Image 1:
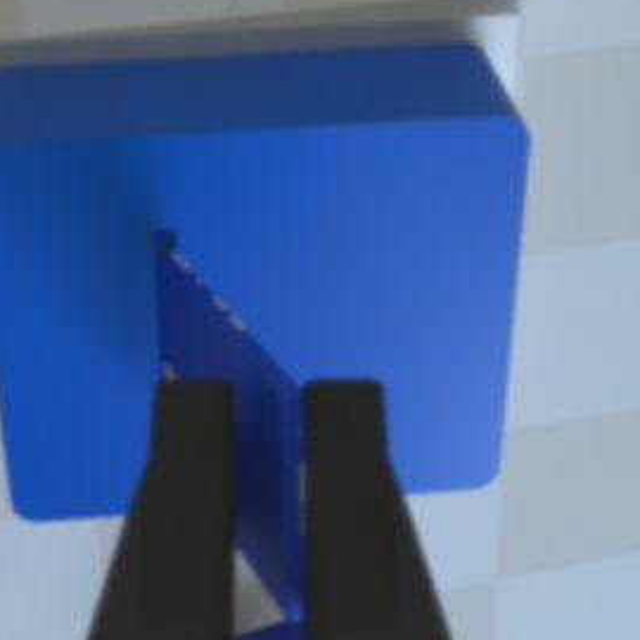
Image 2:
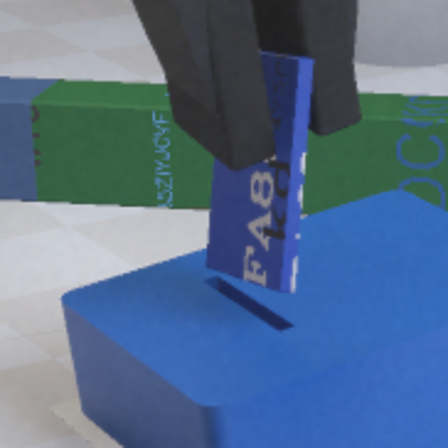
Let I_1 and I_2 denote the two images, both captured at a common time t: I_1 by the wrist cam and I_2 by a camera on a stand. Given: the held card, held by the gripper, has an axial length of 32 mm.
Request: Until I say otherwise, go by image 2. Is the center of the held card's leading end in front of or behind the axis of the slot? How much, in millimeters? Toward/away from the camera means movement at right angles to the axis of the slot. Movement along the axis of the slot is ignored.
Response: in front, 1.2 mm

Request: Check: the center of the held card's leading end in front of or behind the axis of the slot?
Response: in front

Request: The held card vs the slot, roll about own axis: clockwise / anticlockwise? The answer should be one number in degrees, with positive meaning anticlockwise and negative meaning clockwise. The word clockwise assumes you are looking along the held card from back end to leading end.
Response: -1

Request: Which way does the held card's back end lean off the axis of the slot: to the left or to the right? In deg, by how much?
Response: right, 13°

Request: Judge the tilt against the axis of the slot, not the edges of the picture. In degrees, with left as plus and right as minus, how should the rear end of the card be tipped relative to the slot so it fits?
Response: +13°

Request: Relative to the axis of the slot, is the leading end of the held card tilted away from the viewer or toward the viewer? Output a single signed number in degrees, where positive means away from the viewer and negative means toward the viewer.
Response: -15

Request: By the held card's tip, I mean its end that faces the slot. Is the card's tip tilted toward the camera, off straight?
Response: Yes.
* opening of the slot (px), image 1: (168, 323)
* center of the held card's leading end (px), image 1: (172, 354)
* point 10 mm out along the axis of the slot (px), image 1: (173, 380)
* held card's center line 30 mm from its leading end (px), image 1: (287, 499)
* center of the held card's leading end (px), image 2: (248, 280)
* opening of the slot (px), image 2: (247, 302)
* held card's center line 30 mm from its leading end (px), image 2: (265, 66)
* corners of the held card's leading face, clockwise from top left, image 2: (205, 267), (218, 267), (294, 293), (280, 293)
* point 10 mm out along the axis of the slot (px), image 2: (237, 237)
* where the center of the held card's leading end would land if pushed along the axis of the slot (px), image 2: (252, 305)
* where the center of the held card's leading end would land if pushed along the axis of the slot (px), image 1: (170, 333)
